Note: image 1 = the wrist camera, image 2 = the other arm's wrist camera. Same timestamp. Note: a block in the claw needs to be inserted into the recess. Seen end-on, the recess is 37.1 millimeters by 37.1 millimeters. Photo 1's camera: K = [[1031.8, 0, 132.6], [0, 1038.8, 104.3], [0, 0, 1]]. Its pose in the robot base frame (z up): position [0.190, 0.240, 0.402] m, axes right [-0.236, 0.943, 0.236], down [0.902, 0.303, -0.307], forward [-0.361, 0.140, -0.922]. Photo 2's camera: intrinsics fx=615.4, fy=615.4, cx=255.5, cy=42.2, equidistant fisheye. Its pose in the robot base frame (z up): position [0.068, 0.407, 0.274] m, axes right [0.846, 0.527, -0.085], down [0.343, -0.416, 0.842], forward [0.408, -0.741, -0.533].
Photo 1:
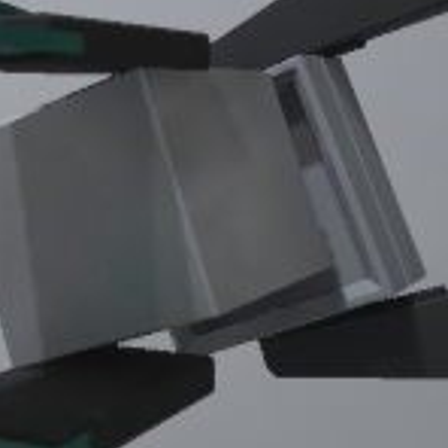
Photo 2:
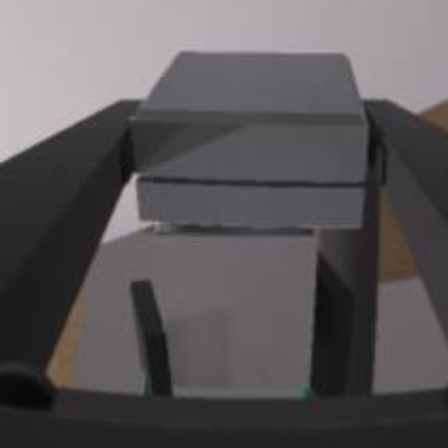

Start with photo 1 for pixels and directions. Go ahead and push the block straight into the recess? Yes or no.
No. Twist the block 3° counterclockwise, as seen from its back end. Shift the block 4.1 mm down in the image and 1.1 mm toward the camera. Then push it straight in.
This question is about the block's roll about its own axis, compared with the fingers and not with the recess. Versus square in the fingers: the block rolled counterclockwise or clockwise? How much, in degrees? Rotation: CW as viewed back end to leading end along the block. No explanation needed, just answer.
counterclockwise, 18°
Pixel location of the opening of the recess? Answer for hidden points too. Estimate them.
[237, 214]
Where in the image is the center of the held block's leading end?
[214, 196]
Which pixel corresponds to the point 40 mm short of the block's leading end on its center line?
[99, 218]
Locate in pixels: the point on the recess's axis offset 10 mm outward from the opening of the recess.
[214, 220]
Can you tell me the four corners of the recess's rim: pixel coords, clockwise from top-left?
[123, 155], [289, 80], [367, 281], [188, 340]
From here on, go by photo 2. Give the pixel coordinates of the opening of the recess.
[256, 176]
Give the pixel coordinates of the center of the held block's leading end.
[238, 196]
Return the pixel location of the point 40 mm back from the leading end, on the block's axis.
[240, 325]
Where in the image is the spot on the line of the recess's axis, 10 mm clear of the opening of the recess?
[256, 214]
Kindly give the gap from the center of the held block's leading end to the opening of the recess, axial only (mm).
5.5 mm
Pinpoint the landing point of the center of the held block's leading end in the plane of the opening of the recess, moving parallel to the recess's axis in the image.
[237, 175]
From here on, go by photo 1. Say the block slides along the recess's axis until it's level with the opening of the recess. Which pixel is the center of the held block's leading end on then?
[227, 193]
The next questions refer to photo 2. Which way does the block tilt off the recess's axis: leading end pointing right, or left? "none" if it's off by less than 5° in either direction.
none
